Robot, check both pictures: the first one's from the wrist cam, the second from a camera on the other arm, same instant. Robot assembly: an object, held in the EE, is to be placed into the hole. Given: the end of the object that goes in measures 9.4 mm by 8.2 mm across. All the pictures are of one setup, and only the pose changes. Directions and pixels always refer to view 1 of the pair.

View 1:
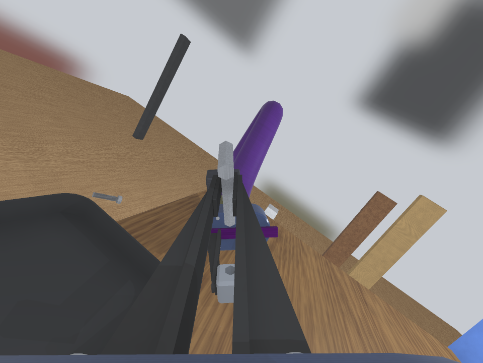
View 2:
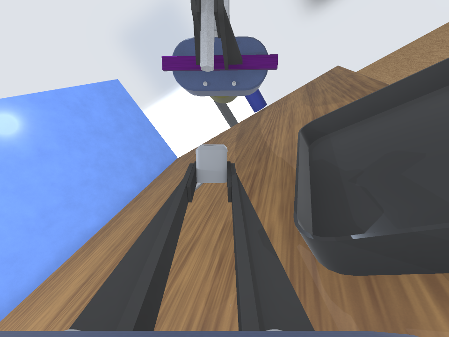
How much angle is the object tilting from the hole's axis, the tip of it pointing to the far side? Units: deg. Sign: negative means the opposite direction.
10.6
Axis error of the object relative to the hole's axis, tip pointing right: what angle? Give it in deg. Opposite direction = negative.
0.8
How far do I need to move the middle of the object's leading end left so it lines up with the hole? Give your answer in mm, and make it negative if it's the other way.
0.9
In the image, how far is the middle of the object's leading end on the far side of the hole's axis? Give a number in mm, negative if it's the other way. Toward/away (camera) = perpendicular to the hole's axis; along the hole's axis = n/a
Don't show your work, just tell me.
4.2
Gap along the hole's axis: 47.6 mm

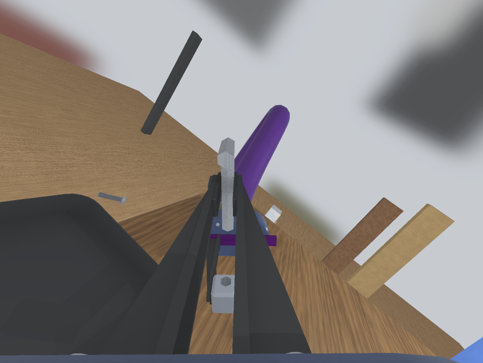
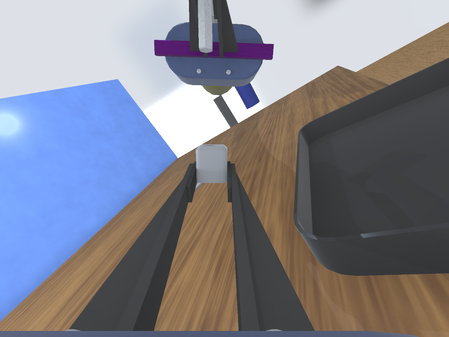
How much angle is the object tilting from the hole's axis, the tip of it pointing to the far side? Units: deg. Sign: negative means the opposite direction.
0.0
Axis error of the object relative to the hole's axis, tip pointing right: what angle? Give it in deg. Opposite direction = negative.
0.0
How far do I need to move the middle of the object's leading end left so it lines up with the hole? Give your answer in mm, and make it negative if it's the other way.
1.8
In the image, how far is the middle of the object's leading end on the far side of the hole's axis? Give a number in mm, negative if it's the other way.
0.1
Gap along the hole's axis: 59.4 mm

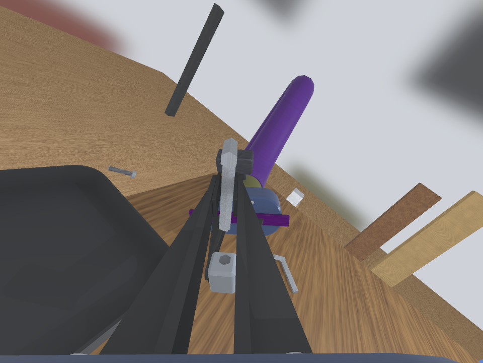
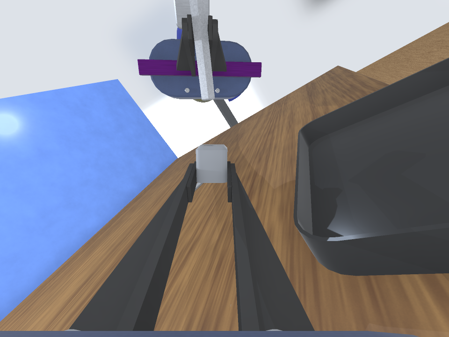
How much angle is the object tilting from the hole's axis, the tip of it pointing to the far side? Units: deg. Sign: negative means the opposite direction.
-3.9
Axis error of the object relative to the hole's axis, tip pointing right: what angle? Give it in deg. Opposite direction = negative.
-6.7
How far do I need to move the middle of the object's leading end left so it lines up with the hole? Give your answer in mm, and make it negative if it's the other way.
1.7
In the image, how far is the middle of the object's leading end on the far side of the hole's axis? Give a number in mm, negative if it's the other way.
5.7
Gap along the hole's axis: 29.0 mm

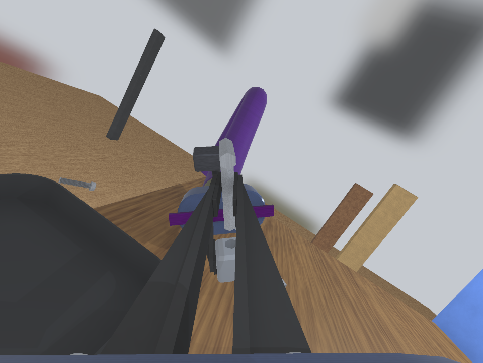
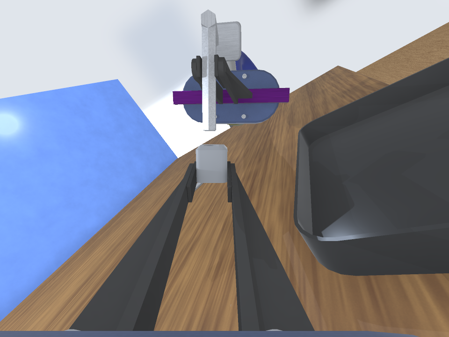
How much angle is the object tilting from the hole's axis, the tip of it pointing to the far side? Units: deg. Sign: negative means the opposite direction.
1.6
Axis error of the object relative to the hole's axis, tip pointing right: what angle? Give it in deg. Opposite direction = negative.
0.5
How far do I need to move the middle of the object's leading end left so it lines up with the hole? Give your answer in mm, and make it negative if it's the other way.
-0.6
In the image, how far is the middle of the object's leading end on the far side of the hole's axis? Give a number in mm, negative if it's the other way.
6.6
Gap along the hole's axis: 9.9 mm

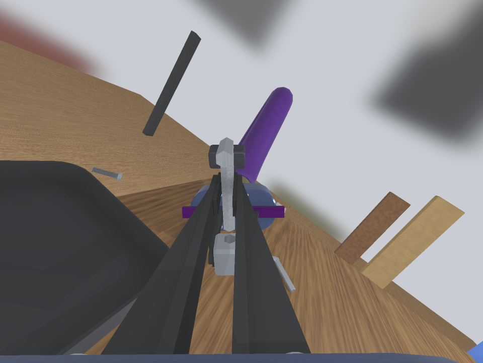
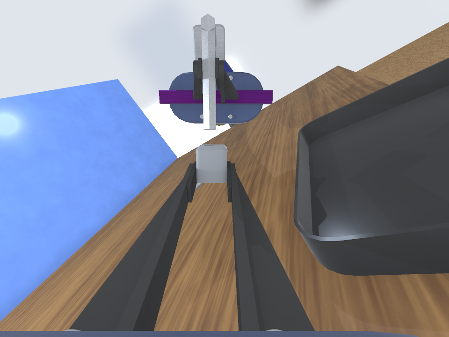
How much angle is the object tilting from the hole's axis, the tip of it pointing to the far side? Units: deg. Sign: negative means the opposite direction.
0.0
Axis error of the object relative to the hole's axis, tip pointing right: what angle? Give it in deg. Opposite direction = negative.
0.0
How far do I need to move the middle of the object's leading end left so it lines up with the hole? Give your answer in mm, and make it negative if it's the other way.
0.0
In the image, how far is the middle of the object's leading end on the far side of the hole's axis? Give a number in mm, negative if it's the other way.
0.0
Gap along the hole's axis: 10.5 mm
